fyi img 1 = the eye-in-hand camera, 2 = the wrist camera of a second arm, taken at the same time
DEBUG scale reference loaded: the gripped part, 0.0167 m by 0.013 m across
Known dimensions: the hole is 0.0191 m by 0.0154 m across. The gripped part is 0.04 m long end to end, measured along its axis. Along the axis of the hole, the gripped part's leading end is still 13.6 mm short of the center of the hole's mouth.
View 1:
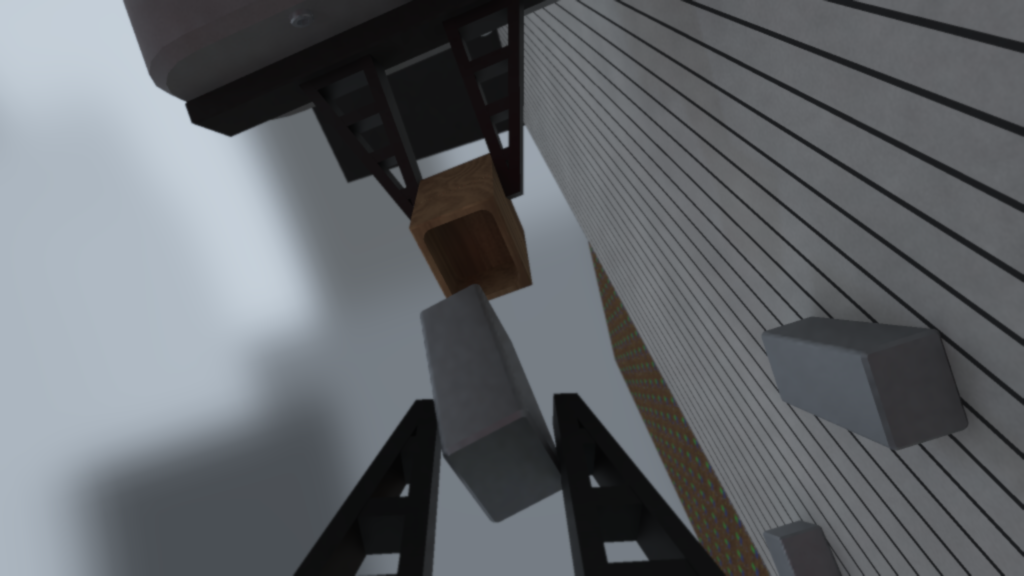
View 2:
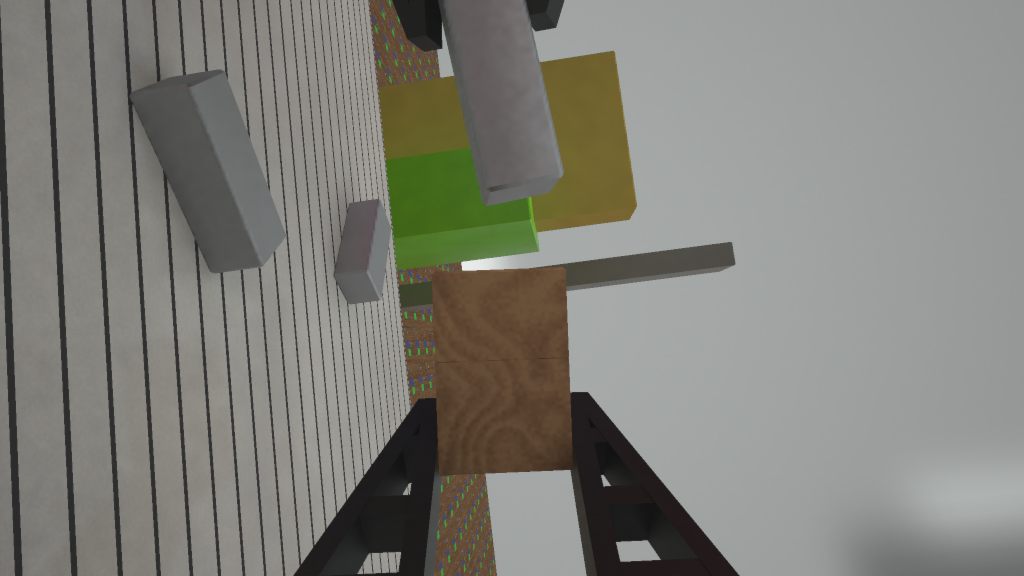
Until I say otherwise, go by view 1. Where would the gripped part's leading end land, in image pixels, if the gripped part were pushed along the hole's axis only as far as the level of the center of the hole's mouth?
(467, 293)

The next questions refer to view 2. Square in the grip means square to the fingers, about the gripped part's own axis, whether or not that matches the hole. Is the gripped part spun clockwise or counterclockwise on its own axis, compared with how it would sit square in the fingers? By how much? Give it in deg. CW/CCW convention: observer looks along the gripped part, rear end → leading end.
23.9° counterclockwise

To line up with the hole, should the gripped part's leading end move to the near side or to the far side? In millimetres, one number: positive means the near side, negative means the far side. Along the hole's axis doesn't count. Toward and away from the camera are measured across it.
7.5

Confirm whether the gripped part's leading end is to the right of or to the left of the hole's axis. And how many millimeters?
4.2 mm right

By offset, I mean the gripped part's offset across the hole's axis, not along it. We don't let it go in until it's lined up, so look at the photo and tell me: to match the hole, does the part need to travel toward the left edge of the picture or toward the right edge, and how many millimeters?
Toward the left edge, 4.2 mm

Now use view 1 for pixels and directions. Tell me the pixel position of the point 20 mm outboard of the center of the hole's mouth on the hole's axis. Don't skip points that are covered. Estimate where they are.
(471, 309)

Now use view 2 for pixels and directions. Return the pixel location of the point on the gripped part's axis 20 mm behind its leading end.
(496, 78)

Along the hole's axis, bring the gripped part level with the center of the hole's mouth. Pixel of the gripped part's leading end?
(524, 271)

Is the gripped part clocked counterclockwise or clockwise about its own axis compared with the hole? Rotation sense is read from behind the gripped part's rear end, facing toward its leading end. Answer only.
Counterclockwise

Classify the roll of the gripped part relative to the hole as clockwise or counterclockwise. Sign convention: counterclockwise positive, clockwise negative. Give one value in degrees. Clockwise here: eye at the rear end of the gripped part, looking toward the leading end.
3.1

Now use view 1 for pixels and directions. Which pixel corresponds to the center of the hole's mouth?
(472, 258)

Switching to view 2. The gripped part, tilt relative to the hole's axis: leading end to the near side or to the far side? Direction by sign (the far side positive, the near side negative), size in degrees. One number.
0.6

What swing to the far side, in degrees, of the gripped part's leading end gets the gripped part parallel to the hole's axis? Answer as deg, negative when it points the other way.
-0.6

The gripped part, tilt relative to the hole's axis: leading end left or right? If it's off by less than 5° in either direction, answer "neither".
Right

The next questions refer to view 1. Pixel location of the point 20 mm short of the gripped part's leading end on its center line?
(484, 386)

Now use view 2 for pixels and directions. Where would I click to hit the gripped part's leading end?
(521, 192)

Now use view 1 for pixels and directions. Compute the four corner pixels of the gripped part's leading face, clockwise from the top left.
(421, 312), (475, 284), (508, 343), (458, 369)

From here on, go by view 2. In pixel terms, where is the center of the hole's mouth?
(498, 271)

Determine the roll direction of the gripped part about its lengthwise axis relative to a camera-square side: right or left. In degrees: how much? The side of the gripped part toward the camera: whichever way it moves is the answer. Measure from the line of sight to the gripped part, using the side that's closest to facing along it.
7.2° right

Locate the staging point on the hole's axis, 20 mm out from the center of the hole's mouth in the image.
(494, 145)

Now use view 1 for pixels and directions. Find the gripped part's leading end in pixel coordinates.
(466, 328)
